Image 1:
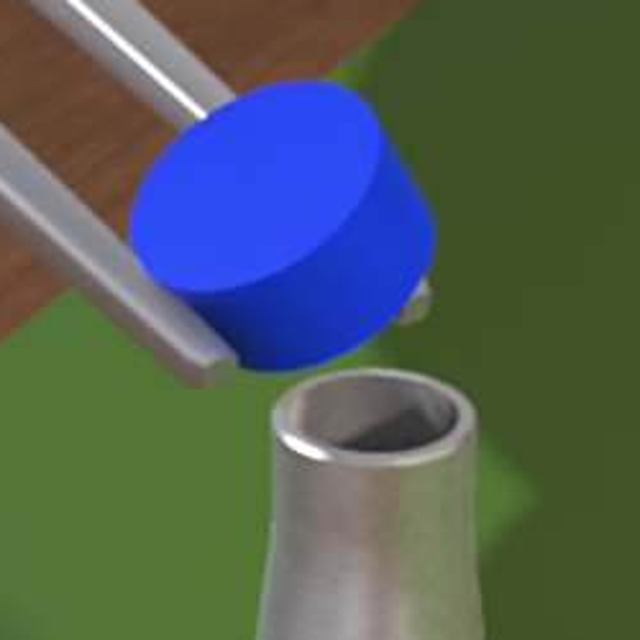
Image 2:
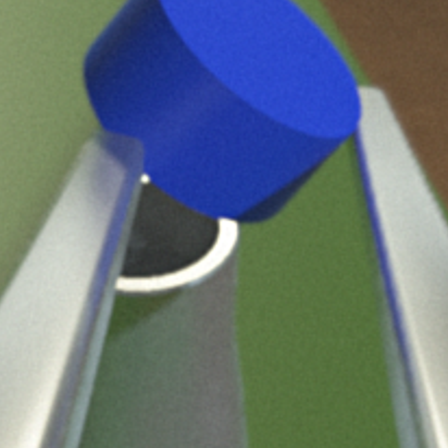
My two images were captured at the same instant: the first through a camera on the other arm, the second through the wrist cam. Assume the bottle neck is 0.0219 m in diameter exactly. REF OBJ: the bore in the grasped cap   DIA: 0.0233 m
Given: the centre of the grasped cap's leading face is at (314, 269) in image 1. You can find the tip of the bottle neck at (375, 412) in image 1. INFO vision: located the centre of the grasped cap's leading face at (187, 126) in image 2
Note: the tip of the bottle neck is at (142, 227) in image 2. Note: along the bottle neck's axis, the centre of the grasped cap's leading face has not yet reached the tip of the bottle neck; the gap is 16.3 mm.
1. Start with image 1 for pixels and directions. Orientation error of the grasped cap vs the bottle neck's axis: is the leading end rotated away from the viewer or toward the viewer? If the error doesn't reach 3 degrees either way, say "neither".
away
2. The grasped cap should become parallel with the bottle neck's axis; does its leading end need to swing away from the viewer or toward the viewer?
toward
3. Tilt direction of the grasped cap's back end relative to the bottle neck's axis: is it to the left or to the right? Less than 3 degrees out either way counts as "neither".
left
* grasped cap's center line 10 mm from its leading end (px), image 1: (268, 203)
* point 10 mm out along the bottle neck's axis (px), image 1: (377, 327)
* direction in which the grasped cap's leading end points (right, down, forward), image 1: [0.31, 0.53, 0.79]
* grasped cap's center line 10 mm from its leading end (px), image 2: (243, 60)
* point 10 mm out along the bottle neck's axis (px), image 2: (143, 152)
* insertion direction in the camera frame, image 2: [-0.08, 0.92, 0.39]
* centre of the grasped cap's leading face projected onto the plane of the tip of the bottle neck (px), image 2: (182, 252)
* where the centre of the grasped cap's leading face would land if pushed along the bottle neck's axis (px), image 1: (315, 411)
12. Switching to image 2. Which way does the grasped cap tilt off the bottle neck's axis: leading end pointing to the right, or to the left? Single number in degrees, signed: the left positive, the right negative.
34
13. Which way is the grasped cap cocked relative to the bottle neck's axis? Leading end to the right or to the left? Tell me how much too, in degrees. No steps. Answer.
left, 34 degrees
